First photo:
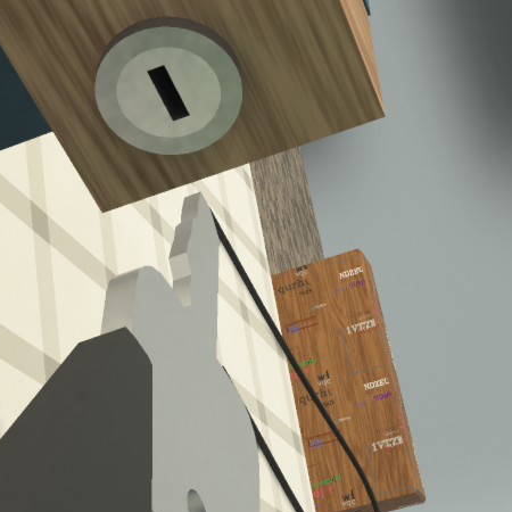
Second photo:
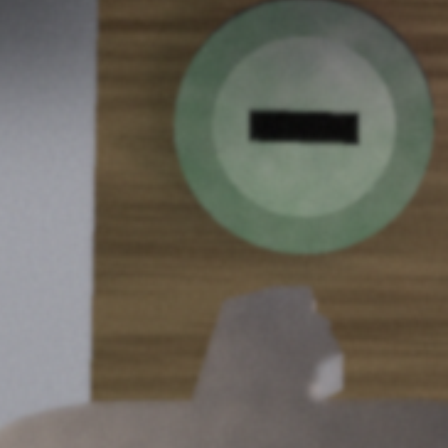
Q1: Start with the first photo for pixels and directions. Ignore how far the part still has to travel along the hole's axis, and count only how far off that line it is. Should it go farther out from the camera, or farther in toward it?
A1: Farther out from the camera, 3.3 mm.
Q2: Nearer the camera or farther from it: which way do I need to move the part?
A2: Farther from it.
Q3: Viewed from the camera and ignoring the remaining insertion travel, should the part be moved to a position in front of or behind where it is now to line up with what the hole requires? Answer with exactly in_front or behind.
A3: behind
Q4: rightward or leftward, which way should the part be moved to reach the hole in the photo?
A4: leftward
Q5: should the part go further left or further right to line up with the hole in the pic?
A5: further left
